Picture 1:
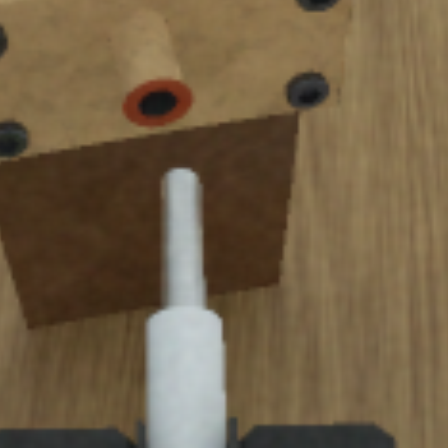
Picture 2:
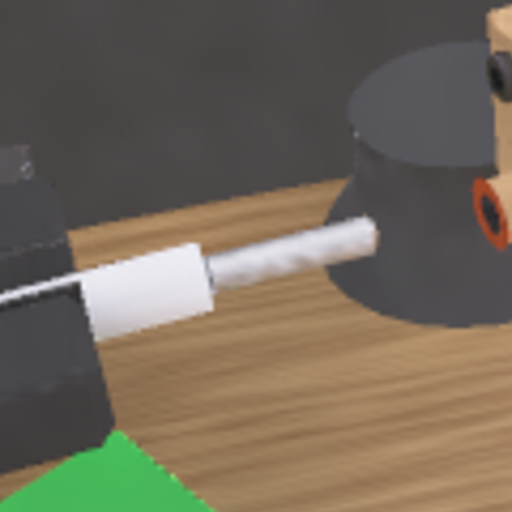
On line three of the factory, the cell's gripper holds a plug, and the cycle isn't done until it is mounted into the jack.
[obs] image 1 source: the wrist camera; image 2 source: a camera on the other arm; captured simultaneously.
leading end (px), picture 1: (180, 176)
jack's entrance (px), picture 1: (157, 103)
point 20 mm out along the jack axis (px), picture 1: (194, 243)
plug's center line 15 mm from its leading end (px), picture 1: (183, 298)
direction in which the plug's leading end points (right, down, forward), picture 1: [0.02, -0.91, 0.42]
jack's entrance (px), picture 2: (490, 214)
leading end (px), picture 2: (375, 233)
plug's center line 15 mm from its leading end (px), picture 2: (233, 269)
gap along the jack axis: 13.2 mm
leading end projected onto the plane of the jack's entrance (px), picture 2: (489, 192)
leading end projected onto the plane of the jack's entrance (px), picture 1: (156, 87)
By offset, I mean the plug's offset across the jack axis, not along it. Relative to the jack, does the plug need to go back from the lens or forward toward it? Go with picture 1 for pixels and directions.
Back from the lens, 2.8 mm.
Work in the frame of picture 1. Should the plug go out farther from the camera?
Yes
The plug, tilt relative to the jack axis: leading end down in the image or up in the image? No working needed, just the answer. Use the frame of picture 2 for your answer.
down
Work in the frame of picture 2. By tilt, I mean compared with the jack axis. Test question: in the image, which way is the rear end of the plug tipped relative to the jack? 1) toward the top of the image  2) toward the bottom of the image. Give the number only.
1
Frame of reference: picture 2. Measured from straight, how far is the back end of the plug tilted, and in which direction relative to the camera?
8.0°, away from the camera
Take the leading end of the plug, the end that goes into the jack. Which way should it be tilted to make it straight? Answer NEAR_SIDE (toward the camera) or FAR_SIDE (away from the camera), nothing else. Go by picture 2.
FAR_SIDE
